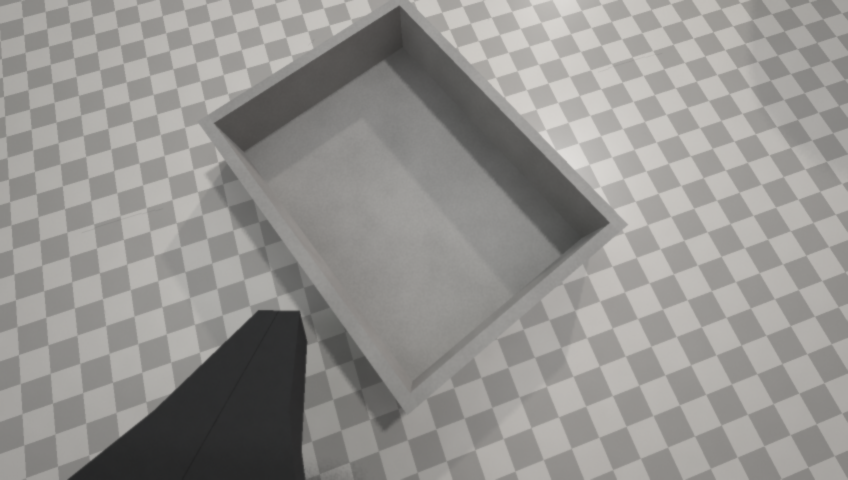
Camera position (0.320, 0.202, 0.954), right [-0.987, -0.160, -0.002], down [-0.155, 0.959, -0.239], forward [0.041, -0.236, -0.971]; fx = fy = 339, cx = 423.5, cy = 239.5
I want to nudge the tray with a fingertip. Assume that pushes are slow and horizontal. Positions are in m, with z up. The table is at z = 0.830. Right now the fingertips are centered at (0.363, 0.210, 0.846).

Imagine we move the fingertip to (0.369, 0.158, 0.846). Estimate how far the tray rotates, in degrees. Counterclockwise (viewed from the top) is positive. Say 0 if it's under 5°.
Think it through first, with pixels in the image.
The push goes from (284, 323) to (306, 169).
In the image, it goes mostly up.
The center of mass is at (406, 189). Projected to the push's height, it's at (405, 179).
The push's line passes left of the center of mass.
Pushing up, left of the center of mass, turns it clockwise.
Answer: -22

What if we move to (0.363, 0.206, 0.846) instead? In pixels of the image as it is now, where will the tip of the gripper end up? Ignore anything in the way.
(288, 311)

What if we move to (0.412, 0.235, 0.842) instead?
(114, 380)

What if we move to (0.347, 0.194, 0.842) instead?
(345, 285)
